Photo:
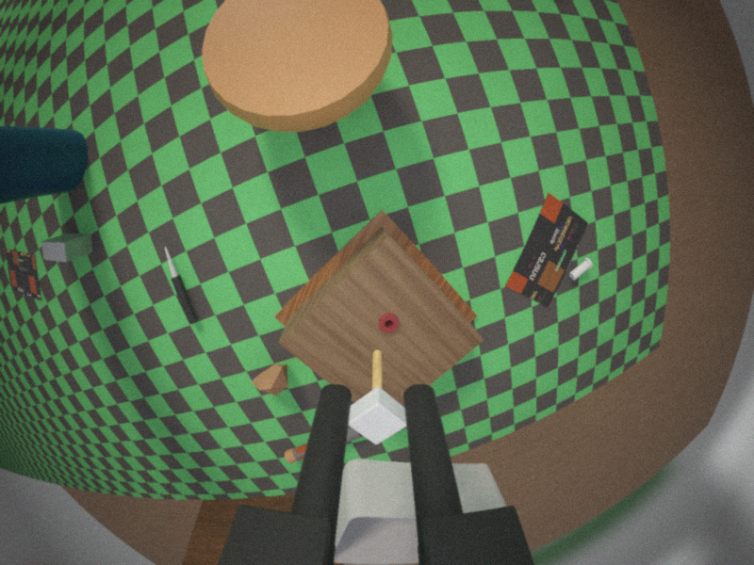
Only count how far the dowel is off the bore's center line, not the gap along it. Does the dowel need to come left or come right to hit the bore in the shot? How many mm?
Right, 10 mm
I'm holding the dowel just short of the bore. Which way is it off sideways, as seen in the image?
Left.
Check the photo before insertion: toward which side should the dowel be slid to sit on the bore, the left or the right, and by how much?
The right, 10 mm
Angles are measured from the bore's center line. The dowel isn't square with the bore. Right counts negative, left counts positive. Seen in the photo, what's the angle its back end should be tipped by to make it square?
-5°
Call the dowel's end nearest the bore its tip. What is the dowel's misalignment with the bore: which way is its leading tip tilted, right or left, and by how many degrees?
Right, 5 degrees
